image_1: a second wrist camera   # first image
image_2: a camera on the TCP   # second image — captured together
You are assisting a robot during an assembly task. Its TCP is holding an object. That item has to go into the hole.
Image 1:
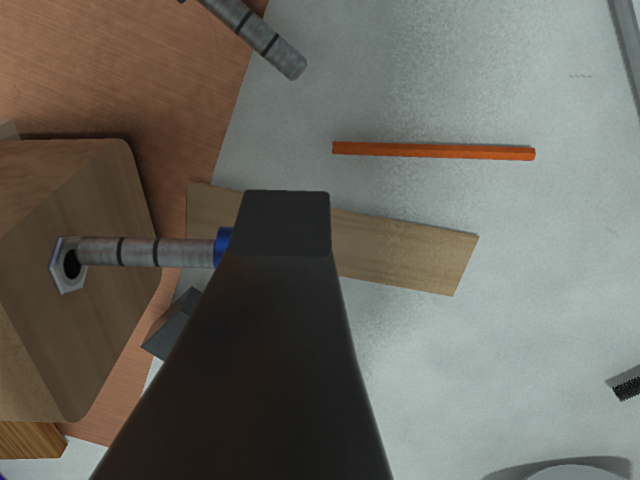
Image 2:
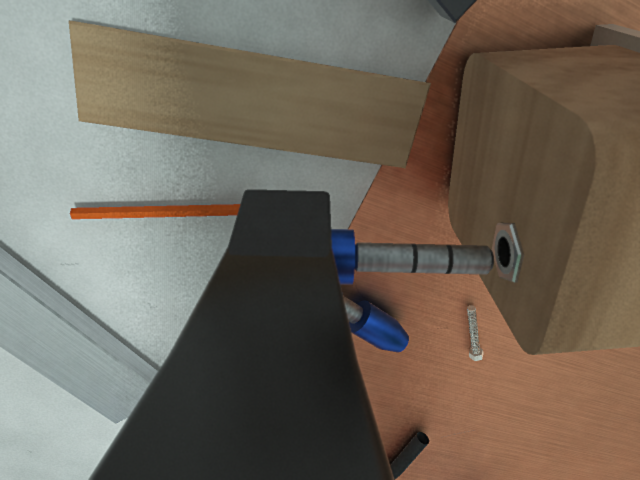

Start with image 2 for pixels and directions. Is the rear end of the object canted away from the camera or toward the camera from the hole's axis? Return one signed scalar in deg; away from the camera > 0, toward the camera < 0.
0
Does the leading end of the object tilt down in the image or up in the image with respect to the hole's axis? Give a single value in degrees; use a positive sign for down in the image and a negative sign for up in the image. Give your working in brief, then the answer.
Leading end at (490, 260)
30 mm back along its center line: (352, 256)
If it were straight, that would be at (353, 270)
The difference has a component of 13.2 px up in the image
At about 4.63 px/mm, that's 13.2 / 4.63 = 2.9 mm
Its rear end leans asin(2.9 / 30) = 6° that way, so its leading end points down in the image
Answer: 6
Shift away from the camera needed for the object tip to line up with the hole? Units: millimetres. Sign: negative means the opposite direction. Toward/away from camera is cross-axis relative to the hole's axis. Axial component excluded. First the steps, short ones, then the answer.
Image 2: leading end at (490, 260), hole at (504, 251)
Image 1: leading end at (80, 250), hole at (72, 264)
Let g be the gap along the axis, d the offset away from image 2's camera, and s the offset downward in image 2
s ≈ 1.5 mm
In image 2 it looks 2.9 mm out along the axis: 0.92 g + 0.39 d = 2.9
In image 1 it looks -2.9 mm across the axis (down is positive): -0.96 d - 0.29 s = -2.9
Solving: g = 2.1 mm, d = 2.6 mm
Answer: -2.6
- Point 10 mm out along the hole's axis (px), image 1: (117, 264)
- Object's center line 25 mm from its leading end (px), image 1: (197, 253)
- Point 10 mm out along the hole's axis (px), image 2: (457, 255)
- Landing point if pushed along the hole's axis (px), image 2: (499, 259)
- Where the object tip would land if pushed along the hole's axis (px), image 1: (71, 250)
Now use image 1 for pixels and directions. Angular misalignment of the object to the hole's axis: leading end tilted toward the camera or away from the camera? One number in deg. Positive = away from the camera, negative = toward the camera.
-5
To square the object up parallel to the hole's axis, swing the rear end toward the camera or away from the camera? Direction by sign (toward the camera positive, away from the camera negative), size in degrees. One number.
5
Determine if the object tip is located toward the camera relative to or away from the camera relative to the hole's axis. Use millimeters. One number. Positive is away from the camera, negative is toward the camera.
-0.7
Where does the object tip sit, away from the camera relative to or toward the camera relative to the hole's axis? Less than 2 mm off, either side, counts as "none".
none
